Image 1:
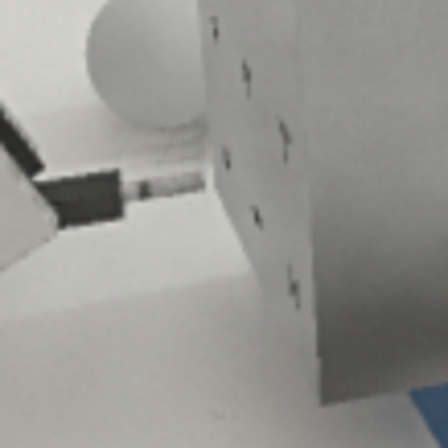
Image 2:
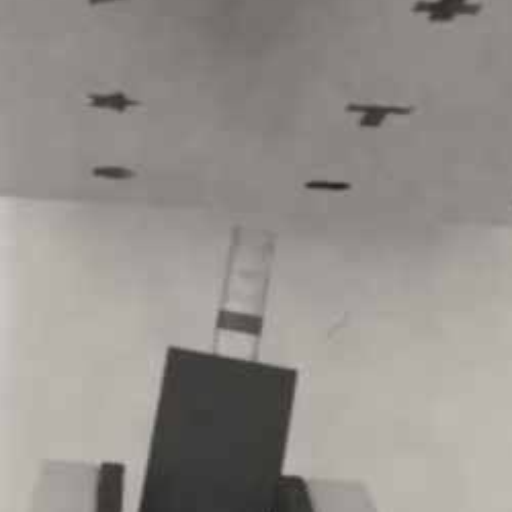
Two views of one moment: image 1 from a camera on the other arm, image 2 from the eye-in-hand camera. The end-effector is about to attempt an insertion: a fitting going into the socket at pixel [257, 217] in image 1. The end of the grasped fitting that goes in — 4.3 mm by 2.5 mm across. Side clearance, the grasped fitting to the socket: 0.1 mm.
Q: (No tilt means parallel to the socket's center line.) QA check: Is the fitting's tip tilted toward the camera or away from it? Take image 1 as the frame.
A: The tip is tilted 8° toward the camera.

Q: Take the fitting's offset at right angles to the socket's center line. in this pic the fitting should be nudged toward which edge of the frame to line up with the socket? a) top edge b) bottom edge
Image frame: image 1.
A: b

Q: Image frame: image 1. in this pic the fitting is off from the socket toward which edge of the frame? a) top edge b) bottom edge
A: a

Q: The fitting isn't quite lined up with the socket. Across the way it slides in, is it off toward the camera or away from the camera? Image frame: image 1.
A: away

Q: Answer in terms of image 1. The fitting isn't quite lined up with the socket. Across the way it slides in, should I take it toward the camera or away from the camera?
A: toward
